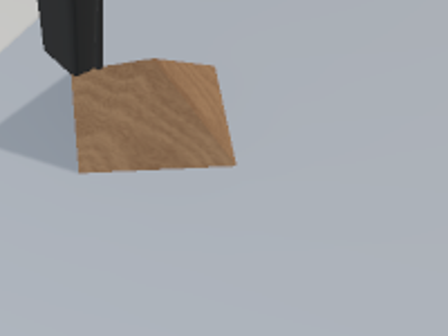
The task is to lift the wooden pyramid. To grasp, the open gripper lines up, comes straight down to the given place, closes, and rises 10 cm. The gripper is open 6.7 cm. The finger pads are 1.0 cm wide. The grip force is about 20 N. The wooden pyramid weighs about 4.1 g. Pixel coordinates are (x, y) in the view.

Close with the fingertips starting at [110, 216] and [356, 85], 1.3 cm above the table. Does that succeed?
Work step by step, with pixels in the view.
Way in: clear.
Between the pads: nothing. They close 1.9 cm to the side of it.
Answer: No
